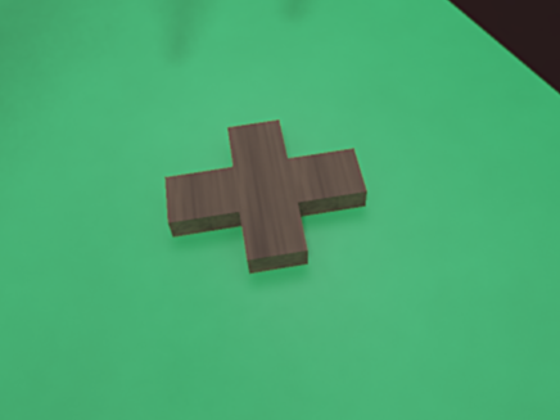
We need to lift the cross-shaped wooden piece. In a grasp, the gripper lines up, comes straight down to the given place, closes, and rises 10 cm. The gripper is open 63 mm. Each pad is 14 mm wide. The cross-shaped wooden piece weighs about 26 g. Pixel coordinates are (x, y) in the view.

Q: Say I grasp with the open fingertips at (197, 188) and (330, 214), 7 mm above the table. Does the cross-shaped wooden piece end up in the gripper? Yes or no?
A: No
